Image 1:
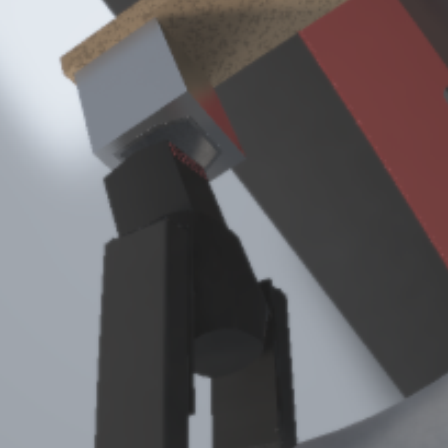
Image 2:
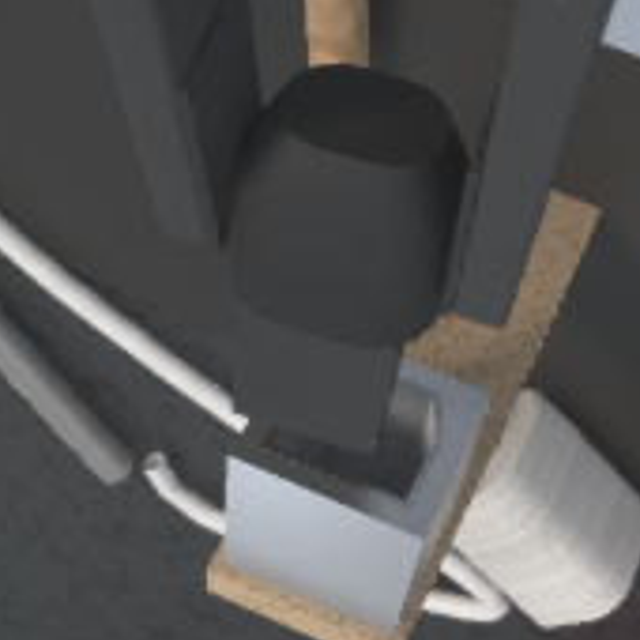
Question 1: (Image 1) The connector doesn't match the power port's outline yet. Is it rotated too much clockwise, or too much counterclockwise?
It's rotated too much counterclockwise.

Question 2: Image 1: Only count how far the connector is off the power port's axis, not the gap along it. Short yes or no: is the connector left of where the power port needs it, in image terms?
Yes

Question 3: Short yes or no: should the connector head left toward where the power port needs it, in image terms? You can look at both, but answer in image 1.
No

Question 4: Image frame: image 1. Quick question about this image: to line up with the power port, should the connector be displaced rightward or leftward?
It should be displaced rightward.

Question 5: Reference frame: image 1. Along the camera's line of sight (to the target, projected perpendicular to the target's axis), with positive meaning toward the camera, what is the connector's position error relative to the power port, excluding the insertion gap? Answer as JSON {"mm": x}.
{"mm": 3.6}

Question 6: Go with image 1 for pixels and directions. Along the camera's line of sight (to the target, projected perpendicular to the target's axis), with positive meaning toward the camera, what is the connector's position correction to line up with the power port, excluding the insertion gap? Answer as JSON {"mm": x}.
{"mm": -3.6}

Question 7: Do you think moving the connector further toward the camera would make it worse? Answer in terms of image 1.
Yes
